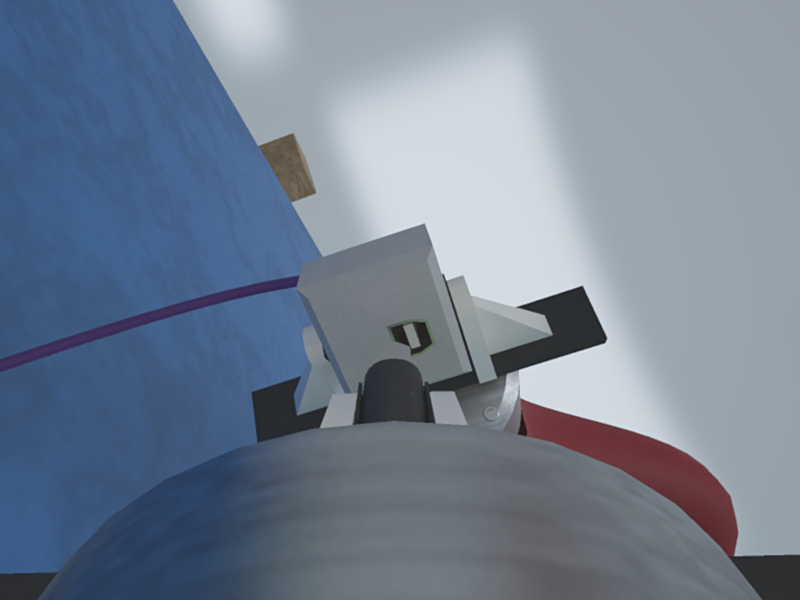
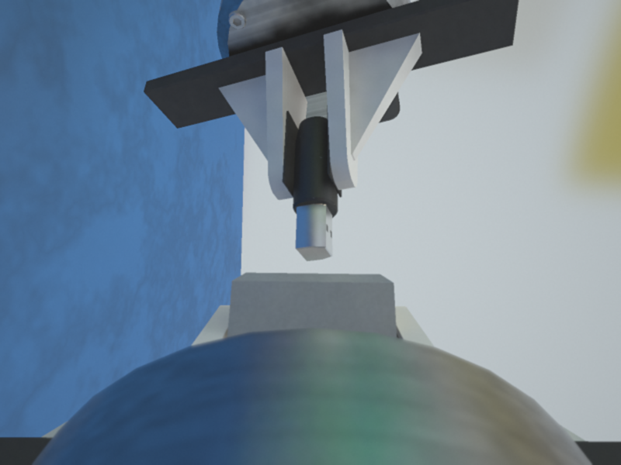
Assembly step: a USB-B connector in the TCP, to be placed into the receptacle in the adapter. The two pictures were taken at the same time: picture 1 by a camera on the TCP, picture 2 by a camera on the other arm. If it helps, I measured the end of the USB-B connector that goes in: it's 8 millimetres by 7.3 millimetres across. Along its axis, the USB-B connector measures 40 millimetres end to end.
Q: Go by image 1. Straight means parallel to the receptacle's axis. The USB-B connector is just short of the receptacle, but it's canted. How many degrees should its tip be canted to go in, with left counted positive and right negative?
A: +2°
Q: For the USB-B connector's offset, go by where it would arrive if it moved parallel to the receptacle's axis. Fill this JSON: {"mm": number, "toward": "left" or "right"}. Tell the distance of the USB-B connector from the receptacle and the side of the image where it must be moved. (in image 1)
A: {"mm": 4.9, "toward": "right"}
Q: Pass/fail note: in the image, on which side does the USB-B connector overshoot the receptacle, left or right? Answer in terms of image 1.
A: Left
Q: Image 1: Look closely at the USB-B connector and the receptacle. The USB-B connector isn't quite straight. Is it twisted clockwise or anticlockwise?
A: clockwise
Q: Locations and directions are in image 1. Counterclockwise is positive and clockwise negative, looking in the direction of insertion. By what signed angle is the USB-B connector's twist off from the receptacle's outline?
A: -18°
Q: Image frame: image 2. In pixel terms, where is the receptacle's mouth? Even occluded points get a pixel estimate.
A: (334, 286)
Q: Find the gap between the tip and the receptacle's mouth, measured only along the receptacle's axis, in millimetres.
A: 8.2 mm
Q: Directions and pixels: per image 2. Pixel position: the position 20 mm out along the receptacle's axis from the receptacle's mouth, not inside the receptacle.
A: (334, 207)
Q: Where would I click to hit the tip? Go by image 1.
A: (393, 358)
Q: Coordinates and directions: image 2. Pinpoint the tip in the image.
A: (315, 254)
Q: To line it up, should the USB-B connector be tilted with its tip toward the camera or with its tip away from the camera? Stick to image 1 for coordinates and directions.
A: Tilt it 8° with its tip toward the camera.
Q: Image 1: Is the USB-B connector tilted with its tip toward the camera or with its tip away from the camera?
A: It's tilted 8° with its tip away from the camera.
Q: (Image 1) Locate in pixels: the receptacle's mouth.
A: (412, 338)
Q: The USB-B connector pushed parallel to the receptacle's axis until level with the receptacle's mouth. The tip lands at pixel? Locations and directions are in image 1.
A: (391, 339)
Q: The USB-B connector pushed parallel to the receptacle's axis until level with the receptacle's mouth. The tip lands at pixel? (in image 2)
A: (314, 287)
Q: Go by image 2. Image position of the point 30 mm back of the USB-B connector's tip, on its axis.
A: (316, 155)
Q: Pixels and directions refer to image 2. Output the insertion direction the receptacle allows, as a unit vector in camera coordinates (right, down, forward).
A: [-0.02, 0.94, -0.33]
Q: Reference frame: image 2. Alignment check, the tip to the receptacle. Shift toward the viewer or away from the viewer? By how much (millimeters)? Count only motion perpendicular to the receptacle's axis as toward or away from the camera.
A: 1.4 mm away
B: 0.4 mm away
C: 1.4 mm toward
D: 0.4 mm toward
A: C
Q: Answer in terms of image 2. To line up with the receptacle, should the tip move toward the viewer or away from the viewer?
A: Toward
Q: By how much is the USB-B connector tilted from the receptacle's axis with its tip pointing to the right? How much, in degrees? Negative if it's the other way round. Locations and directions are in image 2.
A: 0
